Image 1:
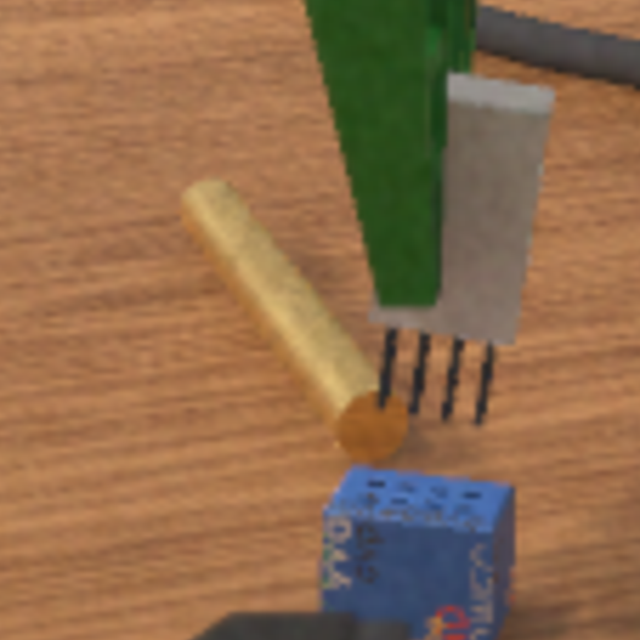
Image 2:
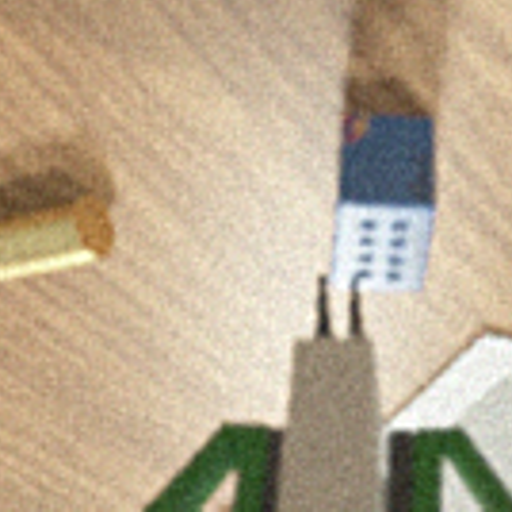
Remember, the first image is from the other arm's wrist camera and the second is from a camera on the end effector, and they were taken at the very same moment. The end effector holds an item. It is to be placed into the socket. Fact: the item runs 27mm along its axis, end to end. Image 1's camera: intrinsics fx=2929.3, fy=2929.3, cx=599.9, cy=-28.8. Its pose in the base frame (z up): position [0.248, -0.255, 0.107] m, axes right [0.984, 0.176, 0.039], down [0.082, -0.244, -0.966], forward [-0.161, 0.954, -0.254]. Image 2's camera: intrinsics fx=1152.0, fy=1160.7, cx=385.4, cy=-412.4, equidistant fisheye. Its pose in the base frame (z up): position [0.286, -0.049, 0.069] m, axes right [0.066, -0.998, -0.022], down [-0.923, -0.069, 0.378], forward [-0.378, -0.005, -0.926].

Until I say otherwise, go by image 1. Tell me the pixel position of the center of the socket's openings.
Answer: (420, 495)
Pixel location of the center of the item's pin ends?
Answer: (431, 410)
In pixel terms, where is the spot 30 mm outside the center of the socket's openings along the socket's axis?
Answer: (430, 123)
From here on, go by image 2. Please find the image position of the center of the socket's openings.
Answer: (381, 251)
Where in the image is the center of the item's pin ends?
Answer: (342, 304)
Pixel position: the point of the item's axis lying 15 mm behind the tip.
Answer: (336, 453)
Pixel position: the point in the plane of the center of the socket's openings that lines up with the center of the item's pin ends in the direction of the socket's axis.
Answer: (345, 249)
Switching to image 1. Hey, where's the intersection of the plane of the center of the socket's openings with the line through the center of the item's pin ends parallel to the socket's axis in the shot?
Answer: (429, 479)
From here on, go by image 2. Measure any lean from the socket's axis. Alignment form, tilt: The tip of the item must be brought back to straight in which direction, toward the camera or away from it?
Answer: The tip must be brought back 7° toward the camera.
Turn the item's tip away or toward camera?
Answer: toward
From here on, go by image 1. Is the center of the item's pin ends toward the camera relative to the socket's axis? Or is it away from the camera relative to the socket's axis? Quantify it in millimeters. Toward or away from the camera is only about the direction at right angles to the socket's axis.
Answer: Away, 2.9 mm
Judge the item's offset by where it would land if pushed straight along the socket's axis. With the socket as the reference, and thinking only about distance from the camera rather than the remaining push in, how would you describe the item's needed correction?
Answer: Closer to the camera
